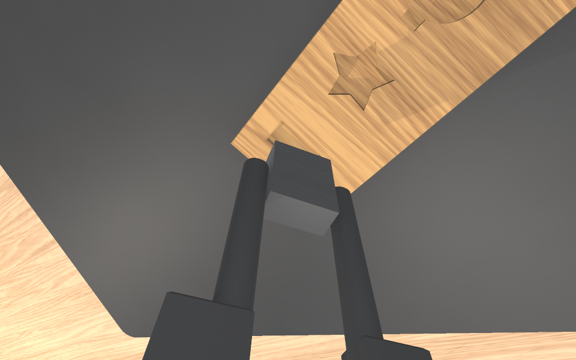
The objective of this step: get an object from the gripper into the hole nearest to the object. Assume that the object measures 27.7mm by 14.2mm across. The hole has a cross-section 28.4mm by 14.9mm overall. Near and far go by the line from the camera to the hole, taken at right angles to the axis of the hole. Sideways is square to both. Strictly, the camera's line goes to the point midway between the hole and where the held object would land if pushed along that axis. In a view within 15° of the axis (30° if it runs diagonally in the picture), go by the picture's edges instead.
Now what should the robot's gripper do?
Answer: Tilt the object's rear end 16.4° left and 3.4° towards the camera, pivoting on its leading end. Turn it 16.0° clockwise, as seen from its rear end. Move the object 6 mm left and 9 mm away from the camera. Then push it straight in.

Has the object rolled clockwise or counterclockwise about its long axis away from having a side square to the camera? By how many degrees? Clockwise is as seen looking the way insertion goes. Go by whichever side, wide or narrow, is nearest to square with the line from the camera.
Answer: clockwise, 23.9°
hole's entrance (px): (292, 147)
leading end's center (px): (297, 161)
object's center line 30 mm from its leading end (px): (298, 204)
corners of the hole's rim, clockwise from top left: (281, 121), (319, 155), (302, 172), (266, 140)
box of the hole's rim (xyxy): [266, 121, 319, 172]
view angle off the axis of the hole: 24.6°
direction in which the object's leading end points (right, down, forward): [0.02, -0.61, 0.79]
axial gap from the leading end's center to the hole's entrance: 30 mm
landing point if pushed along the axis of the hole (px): (309, 140)
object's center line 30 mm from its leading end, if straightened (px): (280, 191)
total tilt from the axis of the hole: 16.7°
